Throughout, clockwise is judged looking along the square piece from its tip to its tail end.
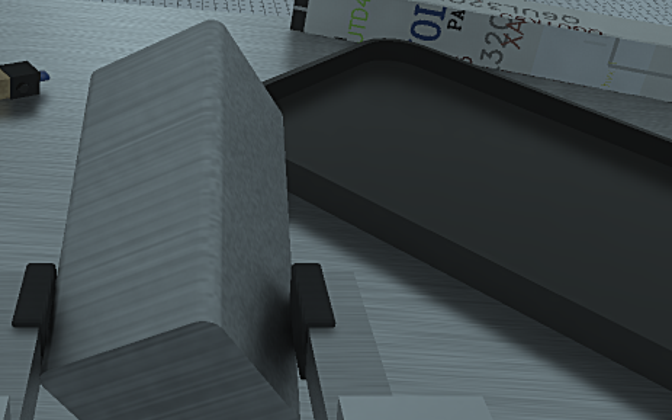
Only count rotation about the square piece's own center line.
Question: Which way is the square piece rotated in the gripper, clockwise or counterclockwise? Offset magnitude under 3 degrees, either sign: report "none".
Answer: Clockwise
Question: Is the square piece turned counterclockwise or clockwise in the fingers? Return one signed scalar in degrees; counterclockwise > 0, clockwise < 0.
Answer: -30
